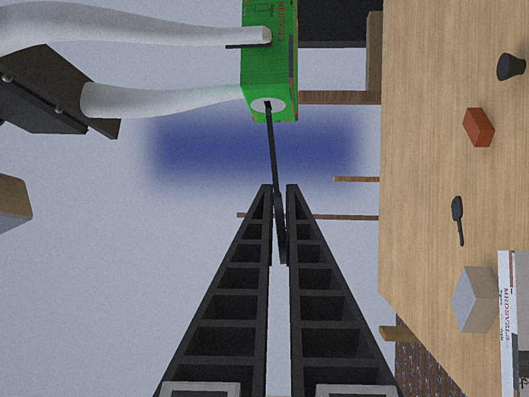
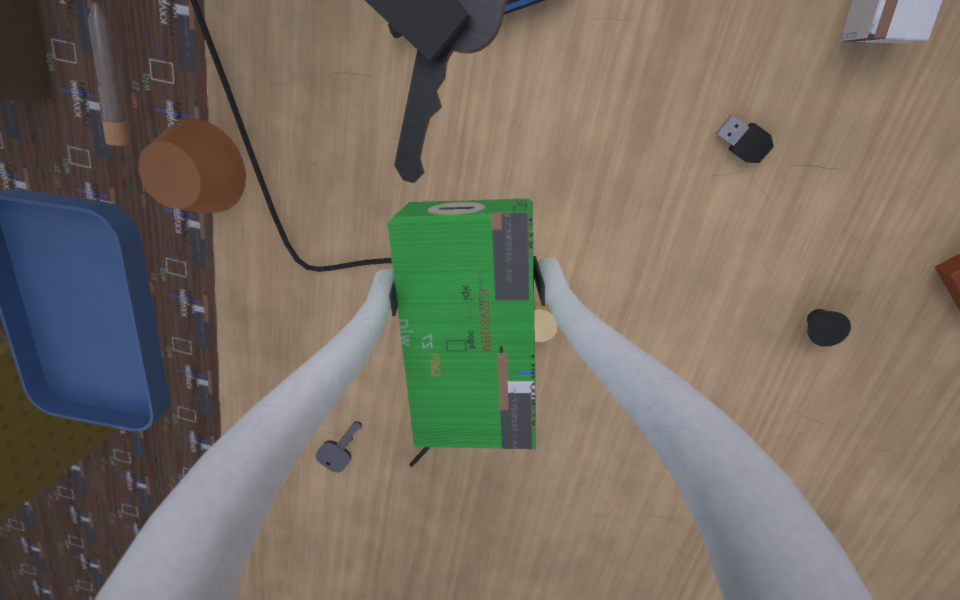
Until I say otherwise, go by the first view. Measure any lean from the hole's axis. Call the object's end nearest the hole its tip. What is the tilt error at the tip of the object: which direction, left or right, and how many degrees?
Left, 7°

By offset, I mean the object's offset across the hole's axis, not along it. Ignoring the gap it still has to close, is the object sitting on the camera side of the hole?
Yes

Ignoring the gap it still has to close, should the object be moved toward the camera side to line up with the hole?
No

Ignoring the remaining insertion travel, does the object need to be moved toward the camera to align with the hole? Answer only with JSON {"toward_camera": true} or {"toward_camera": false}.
{"toward_camera": false}

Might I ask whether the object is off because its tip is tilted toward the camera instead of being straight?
Yes

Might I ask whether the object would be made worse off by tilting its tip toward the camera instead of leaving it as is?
Yes
